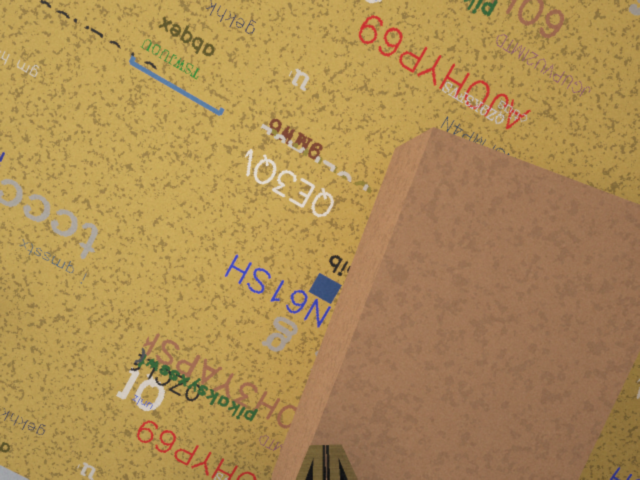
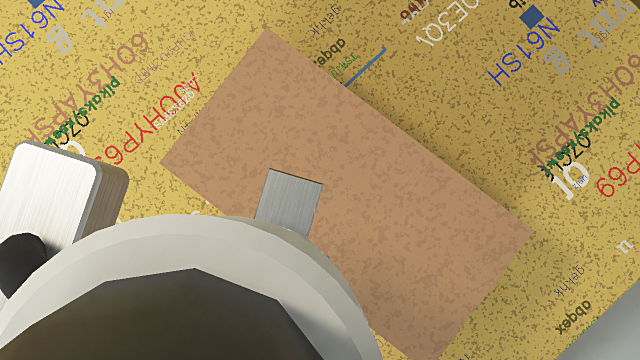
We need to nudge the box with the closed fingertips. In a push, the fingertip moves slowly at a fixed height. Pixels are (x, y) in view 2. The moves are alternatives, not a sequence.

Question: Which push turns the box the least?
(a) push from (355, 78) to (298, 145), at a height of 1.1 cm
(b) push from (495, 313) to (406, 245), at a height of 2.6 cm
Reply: (b)

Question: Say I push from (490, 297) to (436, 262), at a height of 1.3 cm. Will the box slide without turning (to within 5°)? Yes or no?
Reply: Yes

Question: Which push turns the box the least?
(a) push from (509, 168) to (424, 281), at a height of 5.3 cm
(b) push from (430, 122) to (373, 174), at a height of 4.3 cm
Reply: (b)

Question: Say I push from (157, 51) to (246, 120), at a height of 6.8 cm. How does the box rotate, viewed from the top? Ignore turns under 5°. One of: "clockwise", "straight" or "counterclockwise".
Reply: straight

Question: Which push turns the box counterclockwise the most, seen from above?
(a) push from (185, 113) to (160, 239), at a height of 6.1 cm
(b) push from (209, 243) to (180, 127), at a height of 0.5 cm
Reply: (a)
